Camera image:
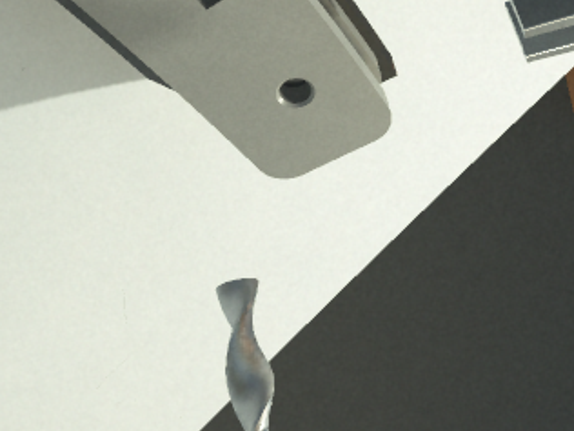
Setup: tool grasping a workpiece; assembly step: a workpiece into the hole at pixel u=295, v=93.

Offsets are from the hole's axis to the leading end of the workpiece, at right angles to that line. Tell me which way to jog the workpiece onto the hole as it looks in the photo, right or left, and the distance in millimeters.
Right, 14.3 millimeters
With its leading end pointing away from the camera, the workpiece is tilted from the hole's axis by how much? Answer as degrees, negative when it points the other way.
0
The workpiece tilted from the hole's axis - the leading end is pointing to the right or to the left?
Left
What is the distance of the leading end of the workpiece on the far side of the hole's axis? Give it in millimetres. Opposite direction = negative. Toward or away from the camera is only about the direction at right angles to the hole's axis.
-8.4
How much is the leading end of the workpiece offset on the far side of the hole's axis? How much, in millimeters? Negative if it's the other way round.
-8.4
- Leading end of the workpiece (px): [237, 285]
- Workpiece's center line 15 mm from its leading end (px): [247, 359]
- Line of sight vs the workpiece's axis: 55 degrees
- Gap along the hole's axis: 64.2 mm
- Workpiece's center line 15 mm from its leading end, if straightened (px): [238, 360]
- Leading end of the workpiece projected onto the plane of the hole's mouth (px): [234, 69]
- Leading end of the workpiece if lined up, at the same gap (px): [318, 307]
